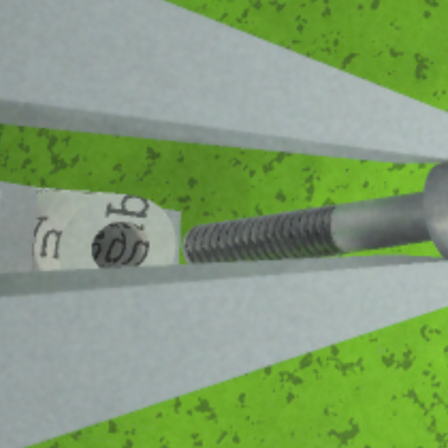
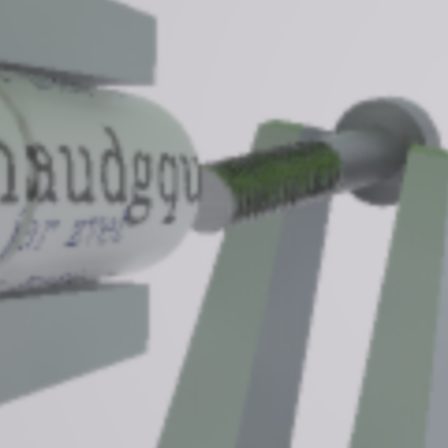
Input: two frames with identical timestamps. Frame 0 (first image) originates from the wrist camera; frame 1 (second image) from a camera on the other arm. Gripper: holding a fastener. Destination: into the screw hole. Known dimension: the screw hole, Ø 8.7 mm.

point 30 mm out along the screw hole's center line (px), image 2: (229, 186)
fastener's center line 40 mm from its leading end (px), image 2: (377, 153)
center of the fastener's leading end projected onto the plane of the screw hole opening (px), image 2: (120, 200)
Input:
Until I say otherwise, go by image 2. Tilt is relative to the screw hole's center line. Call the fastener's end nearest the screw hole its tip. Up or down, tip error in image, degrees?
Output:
Down 9.5°
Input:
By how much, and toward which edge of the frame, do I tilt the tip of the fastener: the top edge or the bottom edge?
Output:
9.5° toward the top edge
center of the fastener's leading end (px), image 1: (202, 250)
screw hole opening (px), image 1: (121, 247)
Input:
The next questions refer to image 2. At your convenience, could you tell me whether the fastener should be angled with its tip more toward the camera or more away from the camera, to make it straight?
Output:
Toward
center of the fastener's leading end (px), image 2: (201, 200)
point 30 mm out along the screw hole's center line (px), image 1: (262, 262)
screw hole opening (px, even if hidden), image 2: (111, 183)
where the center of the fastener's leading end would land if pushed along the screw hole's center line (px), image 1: (112, 240)
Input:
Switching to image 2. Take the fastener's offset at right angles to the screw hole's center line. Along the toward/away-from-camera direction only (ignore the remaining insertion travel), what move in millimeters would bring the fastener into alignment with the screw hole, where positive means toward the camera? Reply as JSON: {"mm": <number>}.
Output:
{"mm": -0.9}
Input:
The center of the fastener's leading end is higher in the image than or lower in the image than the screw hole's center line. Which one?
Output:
lower
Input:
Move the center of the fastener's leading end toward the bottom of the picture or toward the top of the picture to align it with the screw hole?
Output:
up
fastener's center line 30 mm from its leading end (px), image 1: (385, 222)
